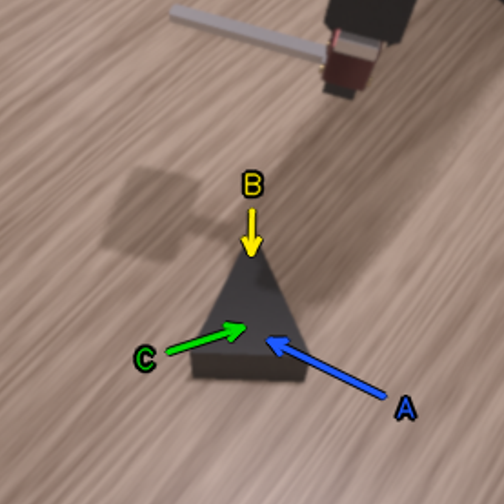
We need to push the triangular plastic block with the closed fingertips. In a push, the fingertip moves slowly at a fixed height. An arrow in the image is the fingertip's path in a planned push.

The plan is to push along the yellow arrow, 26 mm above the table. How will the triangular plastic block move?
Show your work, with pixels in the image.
The push goes from (252, 210) to (251, 253).
In the image, it goes mostly down.
The center of mass is at (250, 323). Projected to the push's height, it's at (250, 317).
The push's line passes through the center of mass.
Pushing down, through the center of mass, slides it with almost no turn.
Answer: It slides along with almost no turn.
